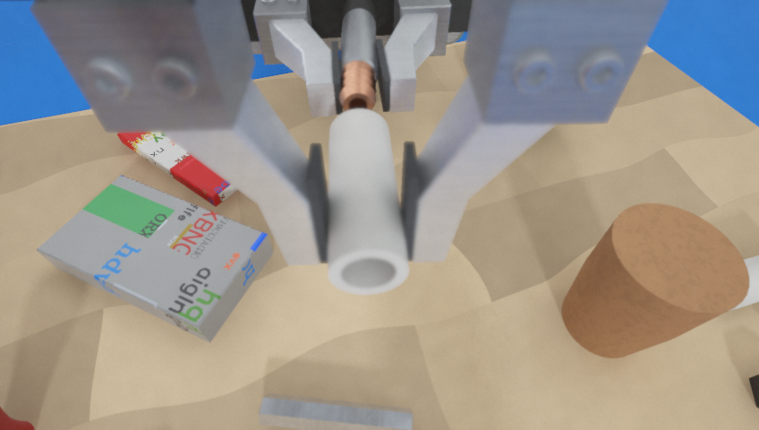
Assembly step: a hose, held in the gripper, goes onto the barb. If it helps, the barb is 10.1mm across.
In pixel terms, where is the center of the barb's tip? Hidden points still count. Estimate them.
(358,105)
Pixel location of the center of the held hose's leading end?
(359,133)
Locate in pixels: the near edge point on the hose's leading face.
(359,108)
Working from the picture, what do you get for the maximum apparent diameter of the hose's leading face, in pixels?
60 px
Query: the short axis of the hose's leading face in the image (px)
48 px
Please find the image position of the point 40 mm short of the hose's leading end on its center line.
(368,264)
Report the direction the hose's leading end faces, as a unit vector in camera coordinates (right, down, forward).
[-0.07, -0.75, 0.65]
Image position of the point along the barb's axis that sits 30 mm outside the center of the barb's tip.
(357,185)
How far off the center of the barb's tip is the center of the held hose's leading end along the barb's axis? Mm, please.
10.0 mm
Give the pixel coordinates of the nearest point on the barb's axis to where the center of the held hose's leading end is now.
(357,129)
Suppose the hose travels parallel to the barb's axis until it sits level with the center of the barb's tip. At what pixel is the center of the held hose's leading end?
(359,110)
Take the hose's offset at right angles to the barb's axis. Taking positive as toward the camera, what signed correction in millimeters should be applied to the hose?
+1.4 mm
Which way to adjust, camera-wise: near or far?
Near.
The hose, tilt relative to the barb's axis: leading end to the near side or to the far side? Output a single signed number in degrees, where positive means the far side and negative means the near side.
0
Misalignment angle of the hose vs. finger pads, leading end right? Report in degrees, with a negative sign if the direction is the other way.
-3
